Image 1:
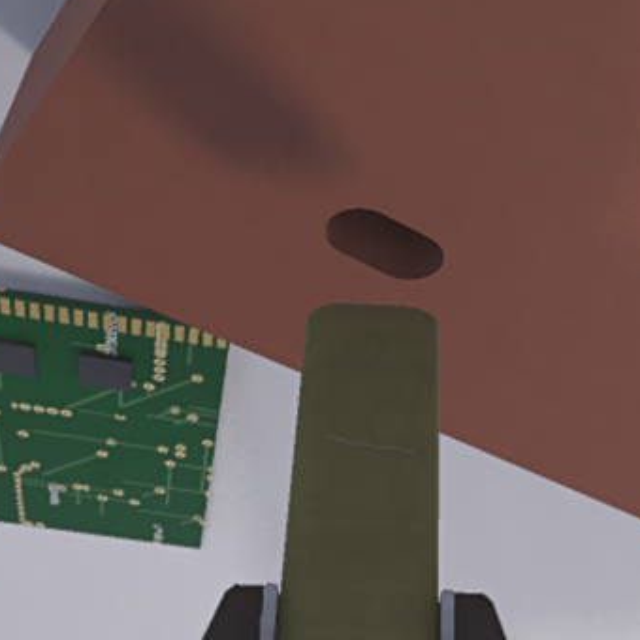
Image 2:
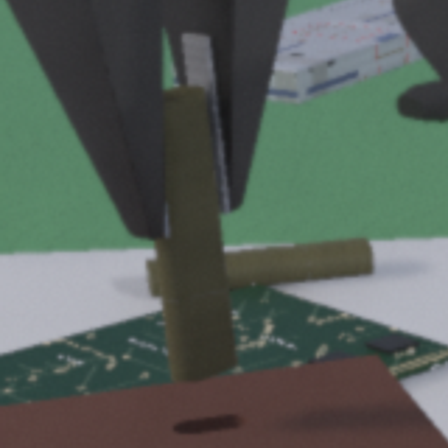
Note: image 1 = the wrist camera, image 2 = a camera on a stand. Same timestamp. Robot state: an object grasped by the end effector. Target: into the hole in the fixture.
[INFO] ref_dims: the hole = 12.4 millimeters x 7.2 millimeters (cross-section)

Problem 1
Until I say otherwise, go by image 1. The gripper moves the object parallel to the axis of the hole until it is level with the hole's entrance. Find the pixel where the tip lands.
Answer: (379, 250)
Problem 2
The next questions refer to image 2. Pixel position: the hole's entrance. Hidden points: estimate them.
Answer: (210, 424)
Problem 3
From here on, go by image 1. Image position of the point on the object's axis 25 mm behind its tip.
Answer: (359, 595)
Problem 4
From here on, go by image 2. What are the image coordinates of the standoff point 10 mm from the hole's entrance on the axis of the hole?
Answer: (206, 367)
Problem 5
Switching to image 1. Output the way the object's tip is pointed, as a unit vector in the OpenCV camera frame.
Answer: [0.01, -0.75, 0.66]
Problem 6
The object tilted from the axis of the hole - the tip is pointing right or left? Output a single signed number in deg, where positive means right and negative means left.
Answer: -2
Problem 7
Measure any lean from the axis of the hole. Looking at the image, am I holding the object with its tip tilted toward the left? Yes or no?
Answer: Yes
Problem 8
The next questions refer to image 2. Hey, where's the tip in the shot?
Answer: (204, 370)
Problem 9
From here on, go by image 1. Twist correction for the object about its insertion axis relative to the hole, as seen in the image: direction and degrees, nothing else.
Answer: clockwise 32°
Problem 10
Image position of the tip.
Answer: (372, 327)
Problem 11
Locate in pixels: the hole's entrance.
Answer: (384, 245)
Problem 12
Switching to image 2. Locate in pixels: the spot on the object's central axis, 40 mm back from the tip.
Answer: (175, 136)
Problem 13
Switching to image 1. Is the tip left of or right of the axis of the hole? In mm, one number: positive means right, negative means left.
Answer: -0.4
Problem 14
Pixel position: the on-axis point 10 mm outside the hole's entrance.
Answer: (377, 329)
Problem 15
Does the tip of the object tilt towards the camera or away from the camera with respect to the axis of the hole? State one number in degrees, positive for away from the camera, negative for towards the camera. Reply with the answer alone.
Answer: -1
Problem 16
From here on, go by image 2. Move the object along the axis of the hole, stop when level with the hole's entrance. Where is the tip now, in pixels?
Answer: (209, 422)
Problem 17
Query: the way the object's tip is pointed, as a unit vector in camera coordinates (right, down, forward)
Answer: [0.04, 0.95, 0.31]
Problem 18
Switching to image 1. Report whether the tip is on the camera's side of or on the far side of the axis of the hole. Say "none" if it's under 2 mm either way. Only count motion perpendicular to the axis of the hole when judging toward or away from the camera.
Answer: none
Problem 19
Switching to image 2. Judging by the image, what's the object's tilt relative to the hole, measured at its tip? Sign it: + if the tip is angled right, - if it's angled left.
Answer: 2°
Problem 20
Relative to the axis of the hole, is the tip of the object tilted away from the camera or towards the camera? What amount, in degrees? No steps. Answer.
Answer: 0 degrees
